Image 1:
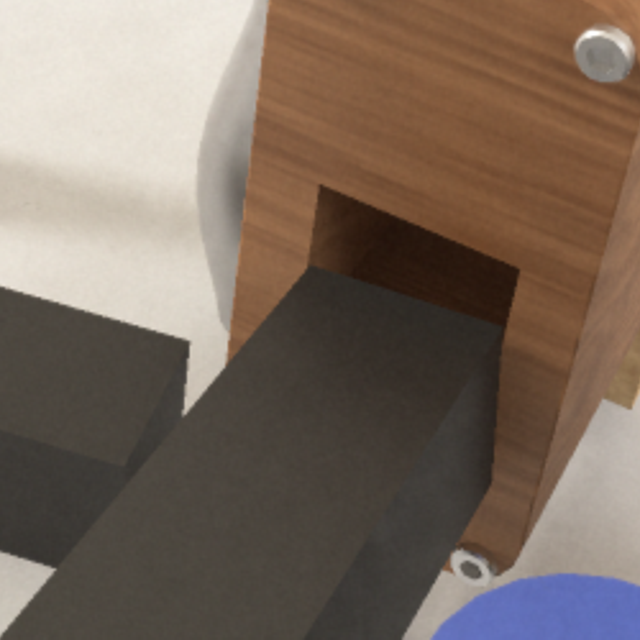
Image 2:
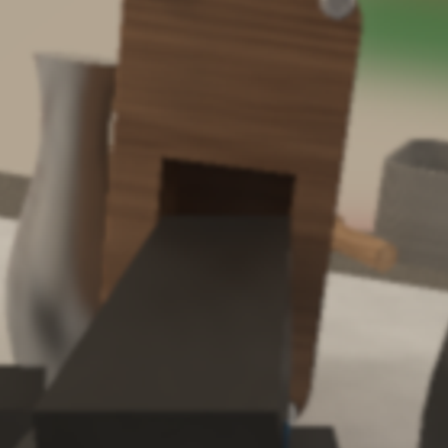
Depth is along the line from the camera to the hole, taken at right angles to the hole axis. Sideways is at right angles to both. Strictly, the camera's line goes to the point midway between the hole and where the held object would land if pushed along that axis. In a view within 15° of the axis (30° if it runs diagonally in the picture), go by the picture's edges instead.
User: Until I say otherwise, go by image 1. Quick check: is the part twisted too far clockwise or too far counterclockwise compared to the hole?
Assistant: counterclockwise
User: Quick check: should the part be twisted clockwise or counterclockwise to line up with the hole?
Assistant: clockwise
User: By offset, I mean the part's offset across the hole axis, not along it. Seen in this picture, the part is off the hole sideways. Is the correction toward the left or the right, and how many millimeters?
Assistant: Toward the left, 5.0 mm
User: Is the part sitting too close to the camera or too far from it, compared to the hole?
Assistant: Too far
